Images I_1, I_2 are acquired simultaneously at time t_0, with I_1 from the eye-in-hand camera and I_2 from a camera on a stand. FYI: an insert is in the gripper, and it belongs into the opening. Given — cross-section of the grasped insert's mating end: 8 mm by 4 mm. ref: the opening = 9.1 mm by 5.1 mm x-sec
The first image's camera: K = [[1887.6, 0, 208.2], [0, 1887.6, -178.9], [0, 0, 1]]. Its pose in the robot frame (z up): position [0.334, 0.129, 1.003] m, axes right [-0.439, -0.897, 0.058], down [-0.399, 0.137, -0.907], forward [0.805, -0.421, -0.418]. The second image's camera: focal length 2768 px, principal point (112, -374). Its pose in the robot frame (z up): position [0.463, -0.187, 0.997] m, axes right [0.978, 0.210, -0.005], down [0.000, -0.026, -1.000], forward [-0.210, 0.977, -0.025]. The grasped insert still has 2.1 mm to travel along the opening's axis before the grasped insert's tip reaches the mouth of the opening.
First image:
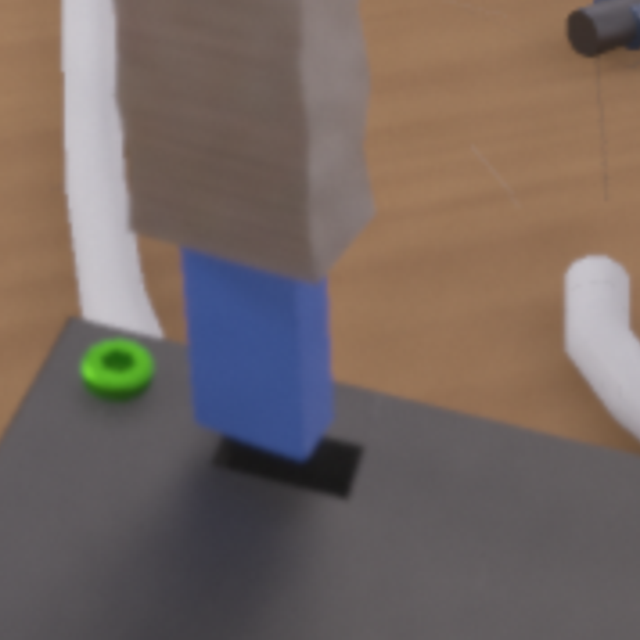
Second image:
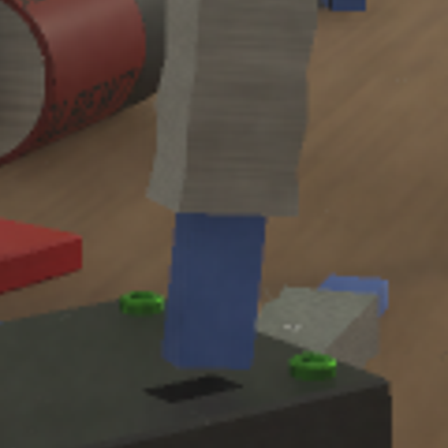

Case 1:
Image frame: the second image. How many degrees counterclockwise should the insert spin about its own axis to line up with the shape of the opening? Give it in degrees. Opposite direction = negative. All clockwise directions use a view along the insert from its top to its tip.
13.2

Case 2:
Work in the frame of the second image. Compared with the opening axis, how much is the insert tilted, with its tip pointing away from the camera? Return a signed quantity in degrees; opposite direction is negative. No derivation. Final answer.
-4.2

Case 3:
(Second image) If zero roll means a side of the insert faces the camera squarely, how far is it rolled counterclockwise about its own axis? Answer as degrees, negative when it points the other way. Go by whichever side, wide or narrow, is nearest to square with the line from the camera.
25.4

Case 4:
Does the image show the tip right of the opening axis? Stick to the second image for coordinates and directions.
yes

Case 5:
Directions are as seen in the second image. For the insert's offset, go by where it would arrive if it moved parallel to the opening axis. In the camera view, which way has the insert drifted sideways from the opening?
To the right

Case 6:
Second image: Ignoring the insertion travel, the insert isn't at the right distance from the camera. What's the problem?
It's too far from the camera.

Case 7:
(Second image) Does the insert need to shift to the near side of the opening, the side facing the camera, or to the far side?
near
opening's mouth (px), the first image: (288, 455)
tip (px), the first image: (264, 423)
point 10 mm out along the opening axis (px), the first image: (300, 332)
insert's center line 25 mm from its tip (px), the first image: (242, 85)
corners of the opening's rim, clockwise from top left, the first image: (231, 412), (365, 446), (348, 501), (209, 465)
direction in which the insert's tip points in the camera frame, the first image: [0.06, 0.92, 0.38]
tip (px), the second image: (206, 363)
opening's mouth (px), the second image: (192, 388)
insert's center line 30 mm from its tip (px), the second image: (236, 58)
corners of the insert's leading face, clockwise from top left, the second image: (163, 358), (233, 359), (249, 368), (179, 368)
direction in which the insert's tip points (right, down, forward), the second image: [-0.10, 0.99, -0.04]
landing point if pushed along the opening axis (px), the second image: (206, 385)
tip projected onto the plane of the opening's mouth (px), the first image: (261, 449)

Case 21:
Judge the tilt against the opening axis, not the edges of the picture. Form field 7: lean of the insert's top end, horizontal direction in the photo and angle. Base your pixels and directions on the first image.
Left, 7.1°

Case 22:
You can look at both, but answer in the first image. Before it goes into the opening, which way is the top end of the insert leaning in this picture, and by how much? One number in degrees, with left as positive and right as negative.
7.1°
